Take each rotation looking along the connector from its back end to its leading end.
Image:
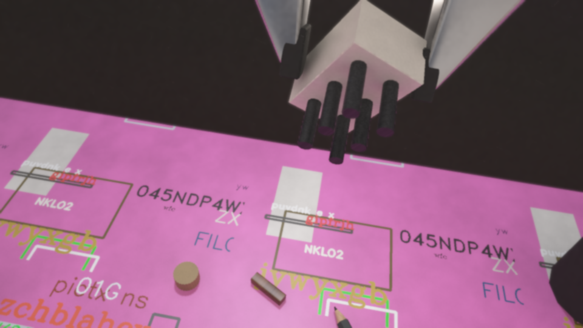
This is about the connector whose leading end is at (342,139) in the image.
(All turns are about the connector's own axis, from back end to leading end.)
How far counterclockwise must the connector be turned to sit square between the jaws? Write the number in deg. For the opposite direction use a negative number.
-28

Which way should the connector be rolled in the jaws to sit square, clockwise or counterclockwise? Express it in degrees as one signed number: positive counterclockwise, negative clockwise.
-28
